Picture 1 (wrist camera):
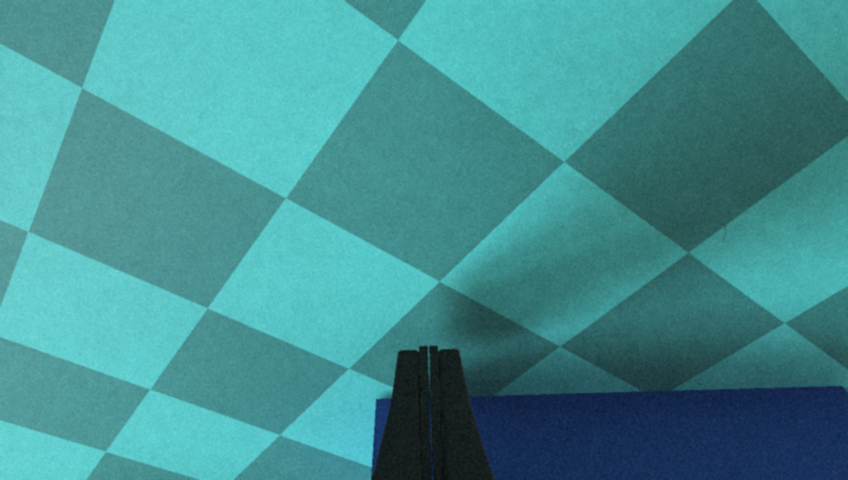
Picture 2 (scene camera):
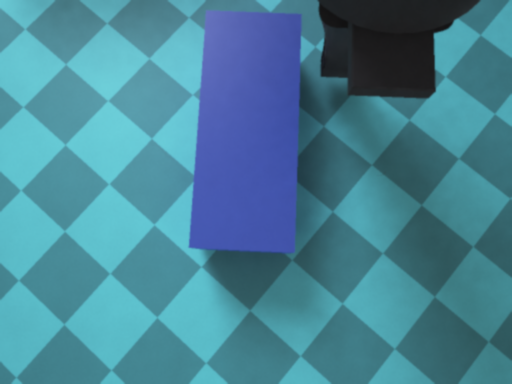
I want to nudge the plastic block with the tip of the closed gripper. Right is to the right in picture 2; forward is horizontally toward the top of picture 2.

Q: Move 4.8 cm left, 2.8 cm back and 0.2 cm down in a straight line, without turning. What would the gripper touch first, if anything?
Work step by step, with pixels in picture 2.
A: Path of the gripper's tip: (337, 68) to (243, 122)
Height above the table: 1.0 cm to 0.8 cm
After 1.3 cm, a finger hits the plastic block at (299, 39).
Answer: The plastic block
